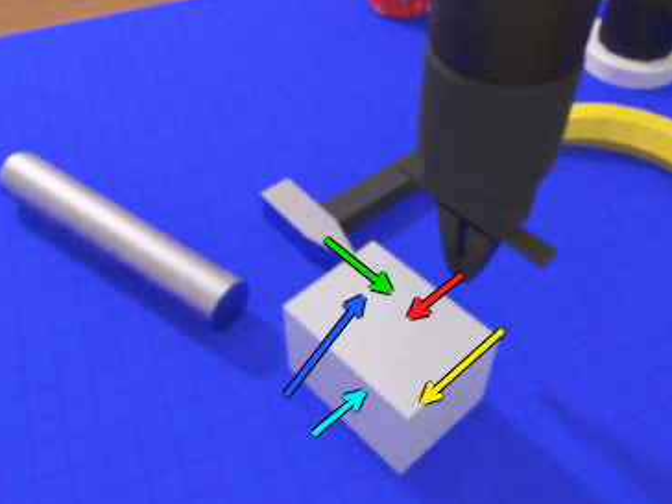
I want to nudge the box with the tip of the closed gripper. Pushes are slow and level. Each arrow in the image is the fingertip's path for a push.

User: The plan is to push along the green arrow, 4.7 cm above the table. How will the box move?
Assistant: It slides, and turns clockwise by about 20° (seen from above).
